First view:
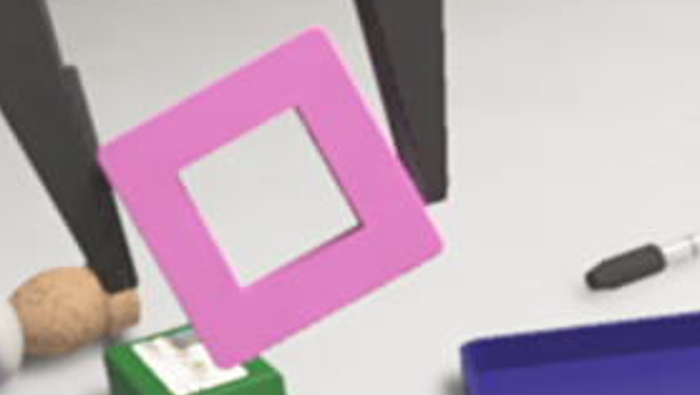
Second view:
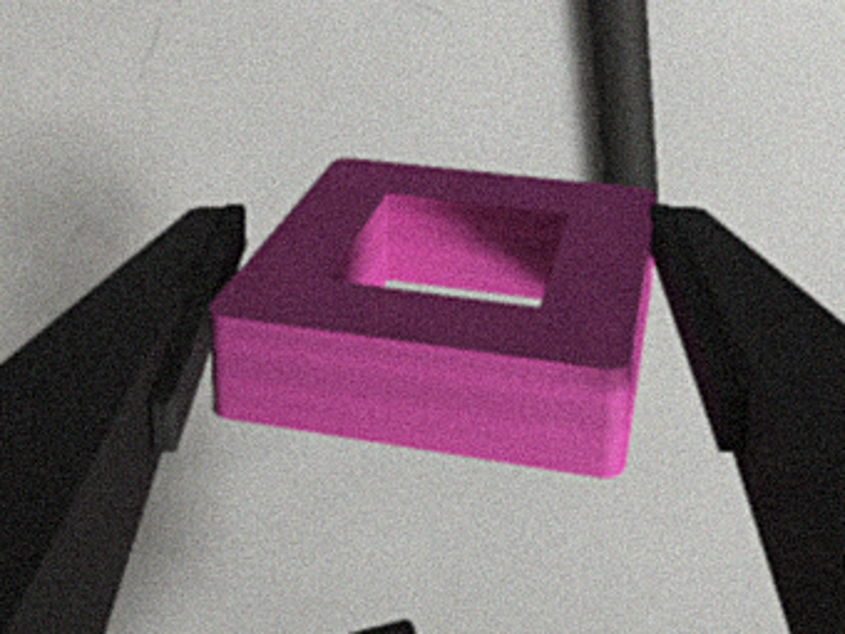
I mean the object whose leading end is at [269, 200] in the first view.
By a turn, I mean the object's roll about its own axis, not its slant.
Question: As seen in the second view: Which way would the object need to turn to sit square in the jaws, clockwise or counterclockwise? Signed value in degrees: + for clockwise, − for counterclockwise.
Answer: -13

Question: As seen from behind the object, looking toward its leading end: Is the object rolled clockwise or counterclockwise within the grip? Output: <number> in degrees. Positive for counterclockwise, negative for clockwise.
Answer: -13

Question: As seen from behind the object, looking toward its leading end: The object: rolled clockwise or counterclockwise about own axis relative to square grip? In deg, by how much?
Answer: 13° clockwise

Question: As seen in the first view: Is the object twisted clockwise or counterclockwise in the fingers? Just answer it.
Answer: Counterclockwise
